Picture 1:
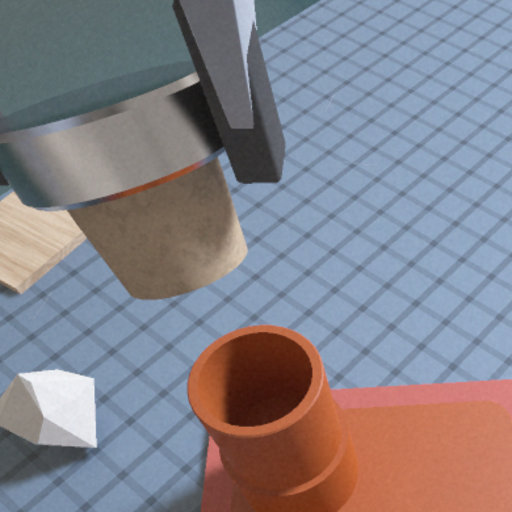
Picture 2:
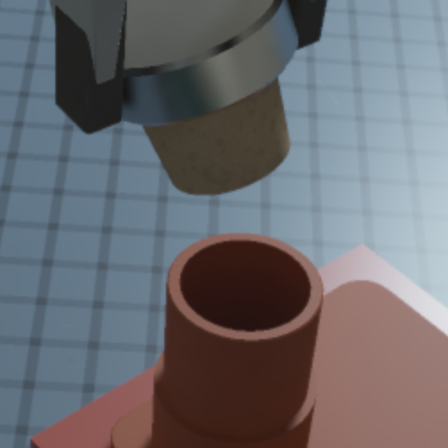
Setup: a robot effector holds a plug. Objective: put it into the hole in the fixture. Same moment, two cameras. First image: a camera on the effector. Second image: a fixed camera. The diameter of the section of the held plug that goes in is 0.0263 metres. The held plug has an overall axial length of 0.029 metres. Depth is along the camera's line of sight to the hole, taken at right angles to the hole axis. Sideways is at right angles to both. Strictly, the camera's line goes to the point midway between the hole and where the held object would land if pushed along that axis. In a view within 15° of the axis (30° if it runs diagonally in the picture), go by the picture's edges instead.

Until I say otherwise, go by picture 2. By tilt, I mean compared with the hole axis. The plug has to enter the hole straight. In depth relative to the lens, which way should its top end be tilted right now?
Toward the lens

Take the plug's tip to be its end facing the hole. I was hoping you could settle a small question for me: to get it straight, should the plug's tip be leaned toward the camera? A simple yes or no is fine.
No

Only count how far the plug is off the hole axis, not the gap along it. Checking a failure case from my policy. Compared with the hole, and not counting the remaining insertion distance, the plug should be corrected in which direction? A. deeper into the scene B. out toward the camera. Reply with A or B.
A

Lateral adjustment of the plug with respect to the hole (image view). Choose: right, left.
Right

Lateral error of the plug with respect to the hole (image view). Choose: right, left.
Left

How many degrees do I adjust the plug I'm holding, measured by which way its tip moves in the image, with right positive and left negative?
-21°
